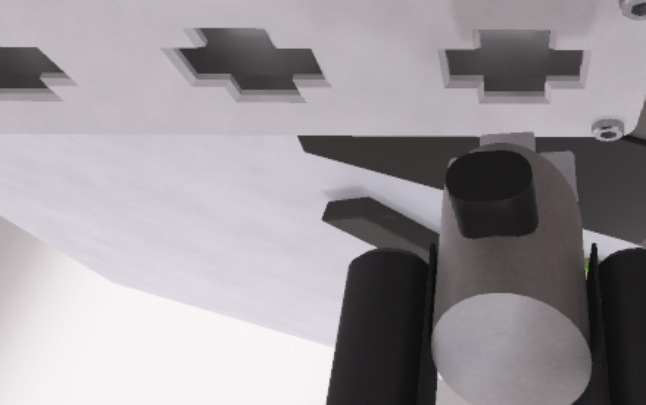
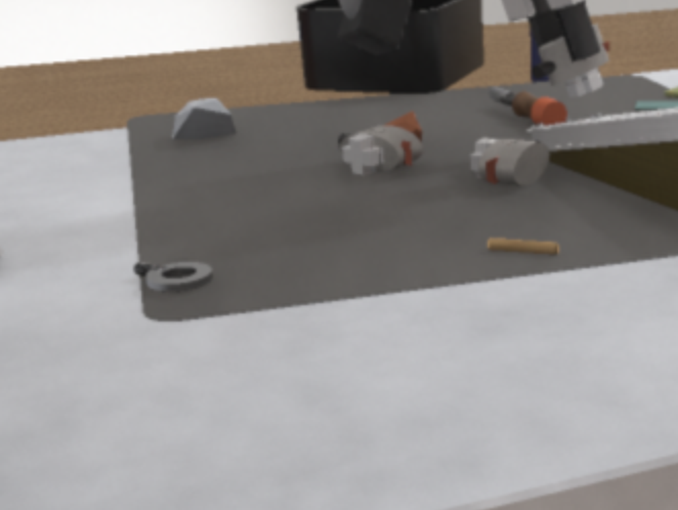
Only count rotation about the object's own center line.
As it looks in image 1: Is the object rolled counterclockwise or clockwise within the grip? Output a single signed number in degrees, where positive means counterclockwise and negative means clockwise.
5.7
